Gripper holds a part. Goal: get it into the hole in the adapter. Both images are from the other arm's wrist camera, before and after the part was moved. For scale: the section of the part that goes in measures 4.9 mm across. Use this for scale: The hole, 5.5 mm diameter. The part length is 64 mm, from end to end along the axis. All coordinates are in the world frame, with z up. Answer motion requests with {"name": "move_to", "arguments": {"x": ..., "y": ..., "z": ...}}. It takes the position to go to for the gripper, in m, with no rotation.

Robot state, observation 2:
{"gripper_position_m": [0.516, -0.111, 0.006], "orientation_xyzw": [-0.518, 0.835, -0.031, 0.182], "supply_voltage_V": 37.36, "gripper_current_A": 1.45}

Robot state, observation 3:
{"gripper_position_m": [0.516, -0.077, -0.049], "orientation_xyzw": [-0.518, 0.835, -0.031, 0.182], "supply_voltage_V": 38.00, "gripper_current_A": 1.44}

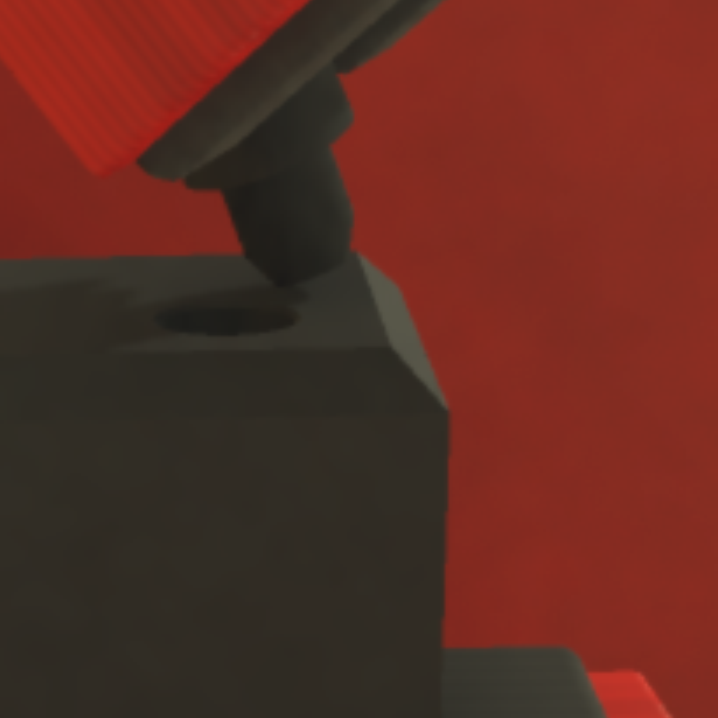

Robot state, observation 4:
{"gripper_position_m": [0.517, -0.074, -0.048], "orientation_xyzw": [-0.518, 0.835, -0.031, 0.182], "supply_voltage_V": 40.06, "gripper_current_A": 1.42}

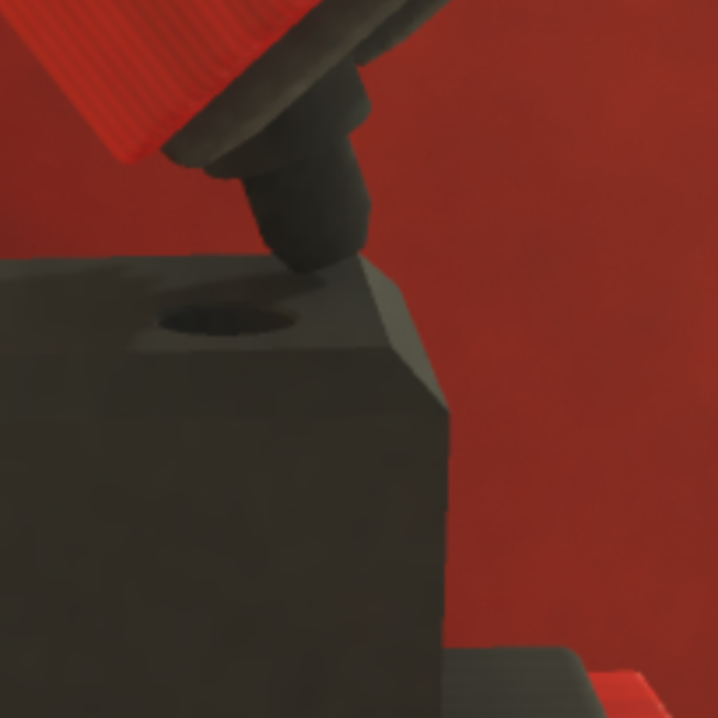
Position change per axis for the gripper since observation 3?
[0.001, 0.003, 0.001]
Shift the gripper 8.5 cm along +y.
{"name": "move_to", "arguments": {"x": 0.517, "y": 0.011, "z": -0.048}}
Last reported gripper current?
1.42 A
